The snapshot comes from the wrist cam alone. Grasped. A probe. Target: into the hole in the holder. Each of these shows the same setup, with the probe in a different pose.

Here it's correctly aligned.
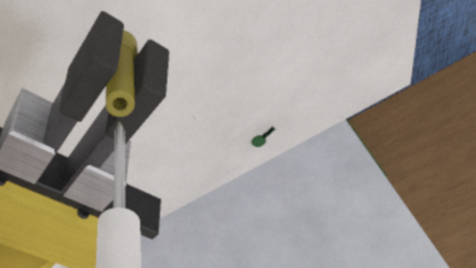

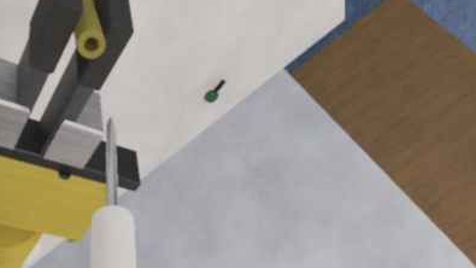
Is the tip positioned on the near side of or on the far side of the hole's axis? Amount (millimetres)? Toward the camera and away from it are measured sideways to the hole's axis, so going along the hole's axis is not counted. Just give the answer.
Far side, 8.1 mm
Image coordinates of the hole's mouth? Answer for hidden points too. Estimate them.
[91, 45]
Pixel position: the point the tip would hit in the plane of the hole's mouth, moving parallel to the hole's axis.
[97, 71]
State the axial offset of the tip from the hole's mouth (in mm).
23.6 mm

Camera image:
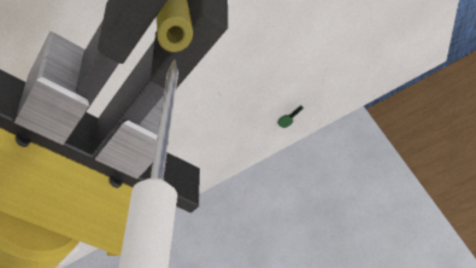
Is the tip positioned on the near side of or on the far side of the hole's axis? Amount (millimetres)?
Far side, 4.6 mm
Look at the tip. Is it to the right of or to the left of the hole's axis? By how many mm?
Left, 0.9 mm
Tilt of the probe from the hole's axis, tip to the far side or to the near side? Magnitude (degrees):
Near side, 12°
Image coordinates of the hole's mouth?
[175, 35]
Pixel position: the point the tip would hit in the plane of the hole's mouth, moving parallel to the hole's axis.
[173, 55]
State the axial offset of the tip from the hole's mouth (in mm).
2.6 mm

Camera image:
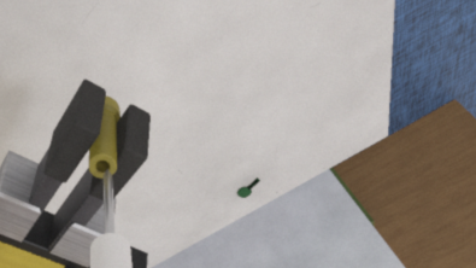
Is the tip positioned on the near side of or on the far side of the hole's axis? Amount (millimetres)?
Far side, 0.7 mm
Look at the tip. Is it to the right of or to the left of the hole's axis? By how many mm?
Right, 1.4 mm
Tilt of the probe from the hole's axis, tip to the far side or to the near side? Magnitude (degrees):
Far side, 6°
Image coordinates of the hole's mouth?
[102, 167]
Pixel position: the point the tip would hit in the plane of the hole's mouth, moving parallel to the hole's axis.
[107, 169]
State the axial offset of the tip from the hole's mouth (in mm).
0.2 mm

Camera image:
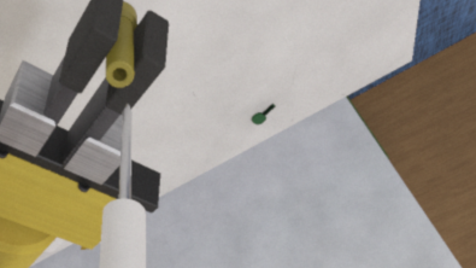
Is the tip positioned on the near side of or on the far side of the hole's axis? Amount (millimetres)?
Near side, 1.9 mm
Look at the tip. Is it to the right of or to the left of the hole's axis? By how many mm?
Right, 2.2 mm
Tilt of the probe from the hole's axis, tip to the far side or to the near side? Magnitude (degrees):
Near side, 2°
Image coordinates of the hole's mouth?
[119, 75]
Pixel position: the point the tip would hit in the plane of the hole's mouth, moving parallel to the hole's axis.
[127, 69]
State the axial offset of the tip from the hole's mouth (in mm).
16.5 mm

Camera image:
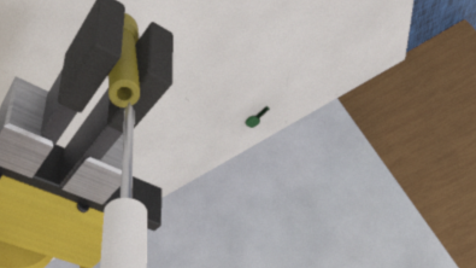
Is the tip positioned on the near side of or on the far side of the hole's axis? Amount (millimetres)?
Far side, 0.5 mm
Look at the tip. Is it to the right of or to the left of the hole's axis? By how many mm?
Right, 1.2 mm
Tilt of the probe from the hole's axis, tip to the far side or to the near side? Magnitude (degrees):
Near side, 2°
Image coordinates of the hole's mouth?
[124, 94]
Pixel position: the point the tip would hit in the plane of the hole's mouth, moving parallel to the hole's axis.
[129, 95]
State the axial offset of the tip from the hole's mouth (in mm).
2.9 mm

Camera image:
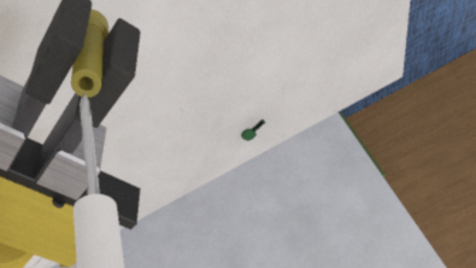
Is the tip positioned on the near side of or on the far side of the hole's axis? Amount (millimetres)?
Near side, 2.6 mm
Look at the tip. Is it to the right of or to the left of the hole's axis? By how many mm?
Left, 0.3 mm
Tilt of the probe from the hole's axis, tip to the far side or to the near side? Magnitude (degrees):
Near side, 6°
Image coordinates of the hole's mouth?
[85, 84]
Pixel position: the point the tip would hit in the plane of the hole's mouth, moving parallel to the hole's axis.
[85, 75]
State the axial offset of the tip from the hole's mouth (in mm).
8.9 mm
